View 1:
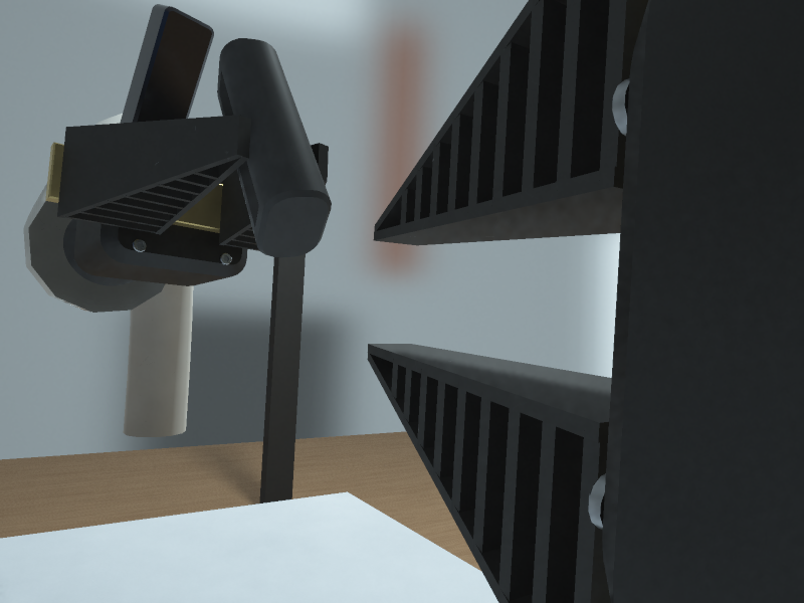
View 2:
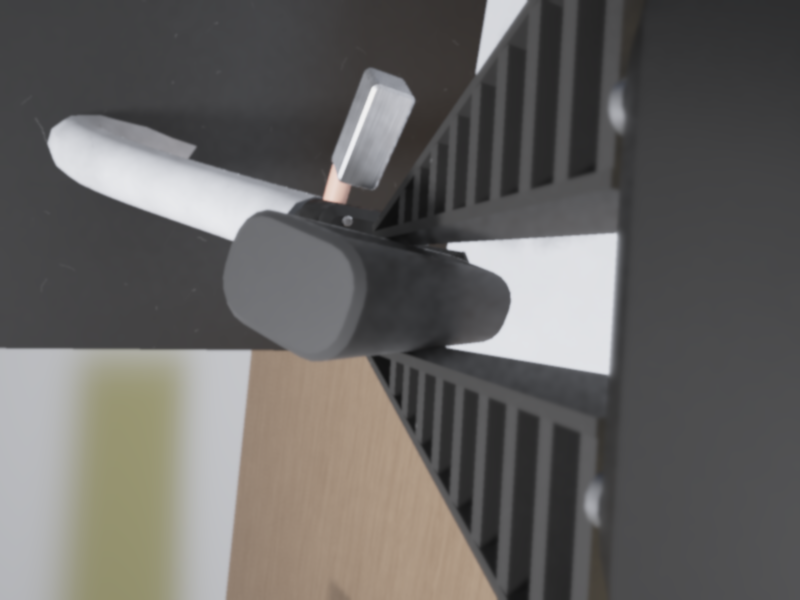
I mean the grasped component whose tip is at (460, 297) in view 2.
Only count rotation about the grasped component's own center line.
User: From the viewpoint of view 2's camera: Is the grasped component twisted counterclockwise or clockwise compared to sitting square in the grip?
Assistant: Clockwise
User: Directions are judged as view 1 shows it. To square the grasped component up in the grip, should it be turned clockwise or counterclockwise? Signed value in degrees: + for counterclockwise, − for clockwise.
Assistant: -19
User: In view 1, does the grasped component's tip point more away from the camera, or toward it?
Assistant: Toward
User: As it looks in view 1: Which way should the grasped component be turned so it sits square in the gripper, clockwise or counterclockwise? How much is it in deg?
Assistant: Clockwise, 19°
